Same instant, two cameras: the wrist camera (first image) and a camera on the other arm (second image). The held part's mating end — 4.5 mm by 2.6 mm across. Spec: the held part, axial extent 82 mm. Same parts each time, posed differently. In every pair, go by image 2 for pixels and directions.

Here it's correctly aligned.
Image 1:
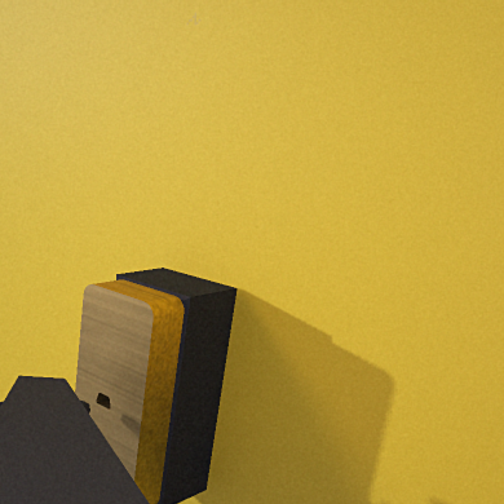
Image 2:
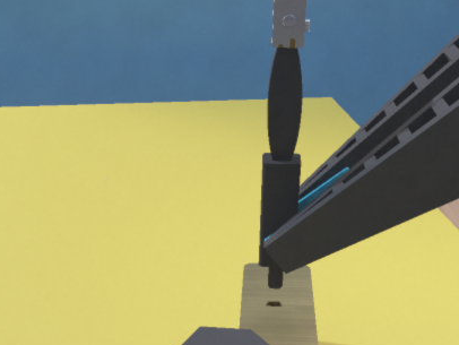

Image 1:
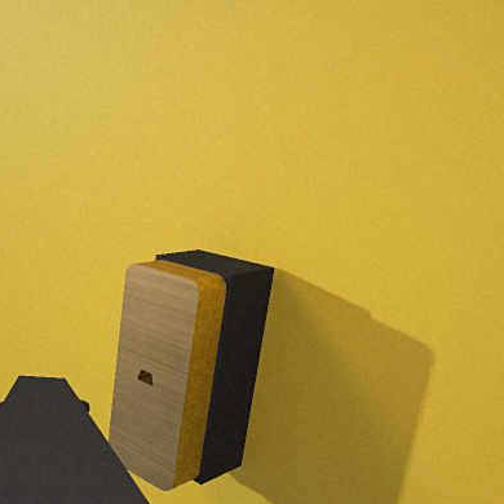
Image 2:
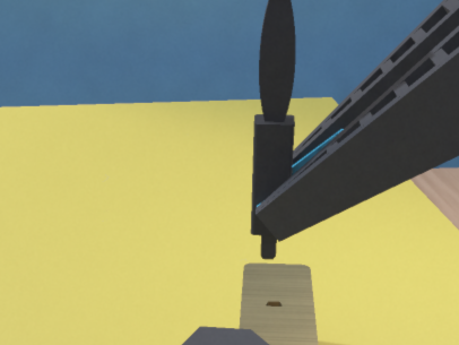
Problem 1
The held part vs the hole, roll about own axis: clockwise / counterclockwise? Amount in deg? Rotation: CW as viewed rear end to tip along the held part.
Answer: 0 deg
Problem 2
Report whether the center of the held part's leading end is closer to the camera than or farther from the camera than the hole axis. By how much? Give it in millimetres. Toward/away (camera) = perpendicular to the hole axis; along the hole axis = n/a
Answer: 4.3 mm closer
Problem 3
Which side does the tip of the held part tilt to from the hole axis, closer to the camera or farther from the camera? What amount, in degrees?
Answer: 0 deg
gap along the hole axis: 17.8 mm

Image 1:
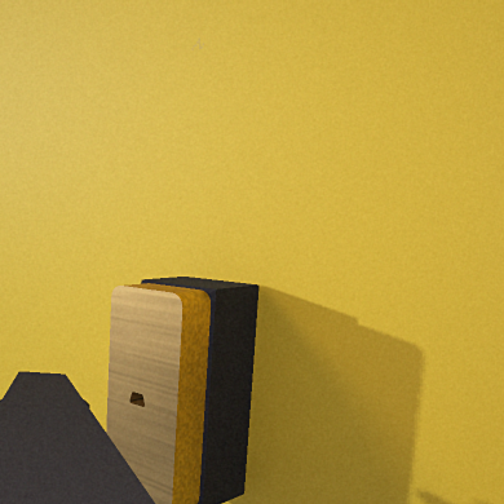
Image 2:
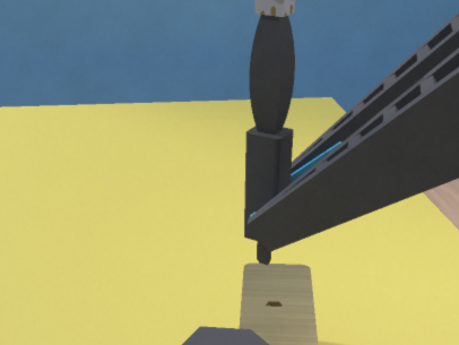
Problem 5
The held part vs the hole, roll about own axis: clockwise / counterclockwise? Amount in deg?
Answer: 28 deg clockwise
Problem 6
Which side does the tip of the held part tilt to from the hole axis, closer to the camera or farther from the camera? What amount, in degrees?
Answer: 3 deg farther
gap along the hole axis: 14.1 mm

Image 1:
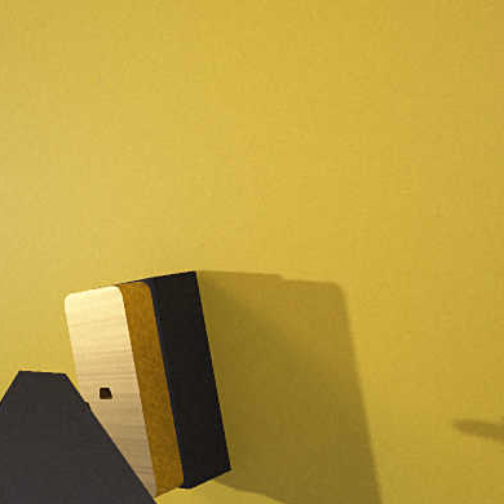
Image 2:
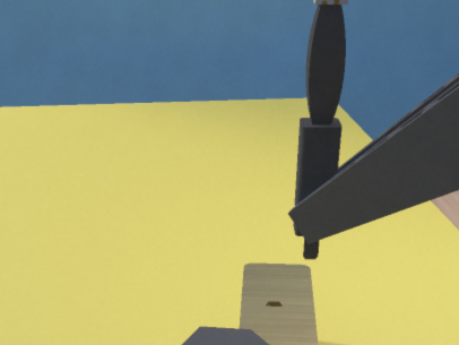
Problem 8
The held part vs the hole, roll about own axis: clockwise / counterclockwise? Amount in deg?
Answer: 3 deg counterclockwise
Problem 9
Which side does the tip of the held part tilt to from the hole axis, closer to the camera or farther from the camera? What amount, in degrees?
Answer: 0 deg
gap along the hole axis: 15.9 mm
